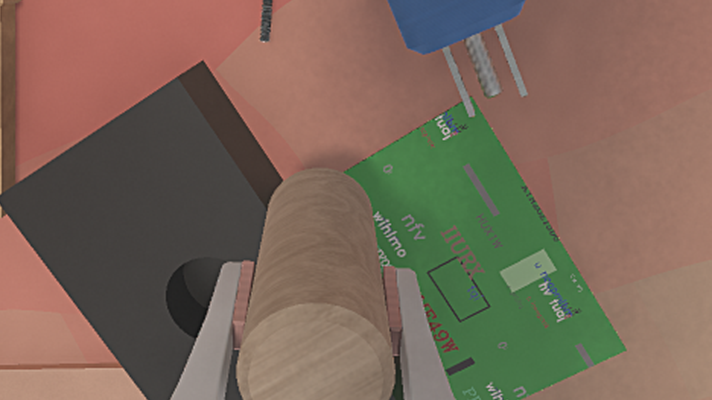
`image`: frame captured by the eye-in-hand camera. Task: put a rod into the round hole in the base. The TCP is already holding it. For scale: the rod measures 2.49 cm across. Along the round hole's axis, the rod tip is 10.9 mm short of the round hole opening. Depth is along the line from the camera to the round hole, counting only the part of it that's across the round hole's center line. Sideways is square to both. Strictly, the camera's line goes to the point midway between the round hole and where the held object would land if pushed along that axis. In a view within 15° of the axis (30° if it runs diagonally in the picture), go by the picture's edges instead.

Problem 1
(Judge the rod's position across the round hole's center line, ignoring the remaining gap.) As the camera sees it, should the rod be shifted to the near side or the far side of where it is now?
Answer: the far side
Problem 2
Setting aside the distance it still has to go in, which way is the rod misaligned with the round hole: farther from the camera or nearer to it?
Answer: Nearer
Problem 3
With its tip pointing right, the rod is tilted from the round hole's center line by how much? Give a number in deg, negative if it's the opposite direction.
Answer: -6
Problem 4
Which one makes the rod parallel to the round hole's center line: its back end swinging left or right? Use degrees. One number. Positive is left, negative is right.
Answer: +6
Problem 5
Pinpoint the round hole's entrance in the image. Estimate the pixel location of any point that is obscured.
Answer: [211, 301]
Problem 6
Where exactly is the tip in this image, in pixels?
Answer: [319, 215]
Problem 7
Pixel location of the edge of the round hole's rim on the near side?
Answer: [230, 262]
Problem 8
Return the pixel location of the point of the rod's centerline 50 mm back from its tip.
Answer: [317, 312]
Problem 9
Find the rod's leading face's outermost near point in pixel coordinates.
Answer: [338, 177]
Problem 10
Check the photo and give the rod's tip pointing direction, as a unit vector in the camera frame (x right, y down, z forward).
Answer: [0.02, -0.33, 0.94]
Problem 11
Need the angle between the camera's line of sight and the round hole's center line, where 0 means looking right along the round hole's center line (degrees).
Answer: 30°
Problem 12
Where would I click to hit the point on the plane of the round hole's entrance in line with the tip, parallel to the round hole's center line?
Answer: [325, 200]
